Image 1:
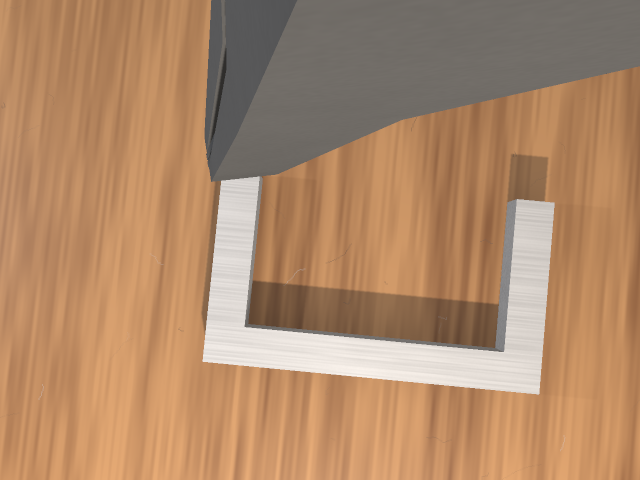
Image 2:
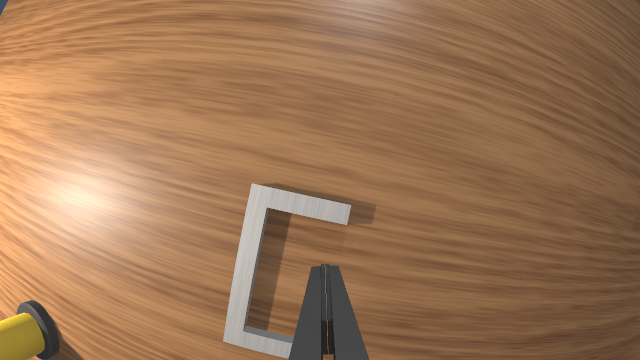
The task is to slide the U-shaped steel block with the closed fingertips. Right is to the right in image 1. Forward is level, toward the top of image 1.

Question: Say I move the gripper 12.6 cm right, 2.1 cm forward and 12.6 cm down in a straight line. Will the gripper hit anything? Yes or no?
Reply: No
